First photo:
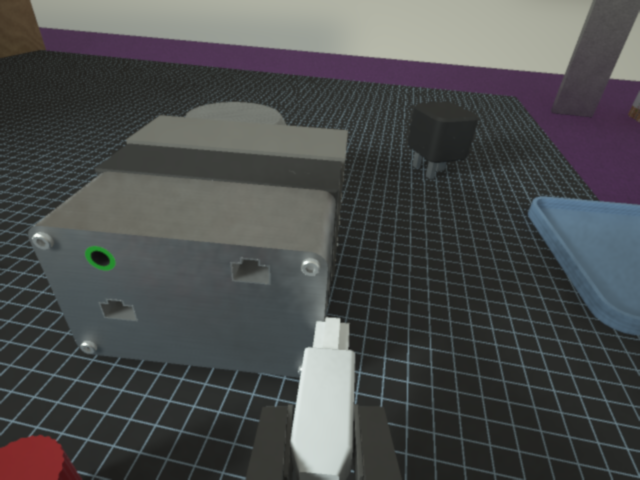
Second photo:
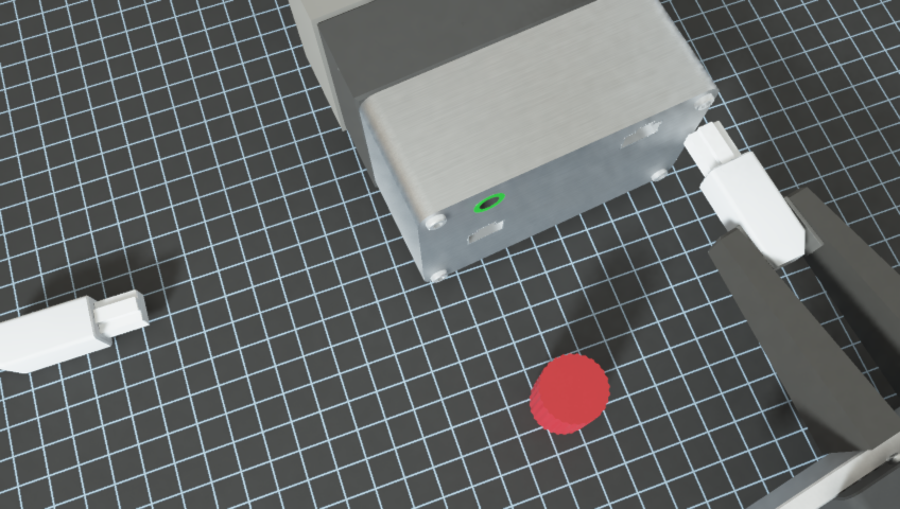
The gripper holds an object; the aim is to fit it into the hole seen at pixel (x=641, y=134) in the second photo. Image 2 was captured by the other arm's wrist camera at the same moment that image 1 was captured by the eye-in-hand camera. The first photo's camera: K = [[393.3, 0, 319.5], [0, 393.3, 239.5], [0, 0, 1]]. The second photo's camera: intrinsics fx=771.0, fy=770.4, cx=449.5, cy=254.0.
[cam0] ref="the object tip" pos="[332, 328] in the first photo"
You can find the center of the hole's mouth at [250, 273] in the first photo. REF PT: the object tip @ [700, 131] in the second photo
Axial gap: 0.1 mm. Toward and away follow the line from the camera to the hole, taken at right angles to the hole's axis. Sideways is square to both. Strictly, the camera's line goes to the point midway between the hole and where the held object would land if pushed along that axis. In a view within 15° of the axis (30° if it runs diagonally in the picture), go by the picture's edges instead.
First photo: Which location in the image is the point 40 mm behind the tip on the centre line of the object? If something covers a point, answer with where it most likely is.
[323, 436]
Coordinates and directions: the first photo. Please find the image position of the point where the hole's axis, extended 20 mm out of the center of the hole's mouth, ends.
[234, 317]
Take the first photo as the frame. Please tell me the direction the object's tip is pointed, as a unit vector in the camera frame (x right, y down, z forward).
[0.09, -0.56, 0.82]
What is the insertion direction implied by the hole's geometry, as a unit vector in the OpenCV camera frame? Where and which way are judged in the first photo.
[0.09, -0.56, 0.82]
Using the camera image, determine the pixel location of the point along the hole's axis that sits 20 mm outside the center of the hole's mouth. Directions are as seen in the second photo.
[675, 189]
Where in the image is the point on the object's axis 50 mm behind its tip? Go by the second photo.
[783, 259]
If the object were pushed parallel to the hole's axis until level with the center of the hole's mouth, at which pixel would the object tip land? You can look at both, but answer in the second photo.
[700, 131]
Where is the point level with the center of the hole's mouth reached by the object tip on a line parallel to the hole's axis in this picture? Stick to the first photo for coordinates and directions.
[332, 328]
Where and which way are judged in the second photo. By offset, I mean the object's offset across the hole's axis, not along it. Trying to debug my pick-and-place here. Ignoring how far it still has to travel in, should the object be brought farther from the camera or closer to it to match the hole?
Closer
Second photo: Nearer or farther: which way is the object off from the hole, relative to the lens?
Farther
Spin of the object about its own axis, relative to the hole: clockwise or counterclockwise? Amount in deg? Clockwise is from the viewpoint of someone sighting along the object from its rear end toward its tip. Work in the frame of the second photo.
counterclockwise, 3°
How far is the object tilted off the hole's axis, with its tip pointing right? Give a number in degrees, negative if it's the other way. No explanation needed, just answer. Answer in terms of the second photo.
0
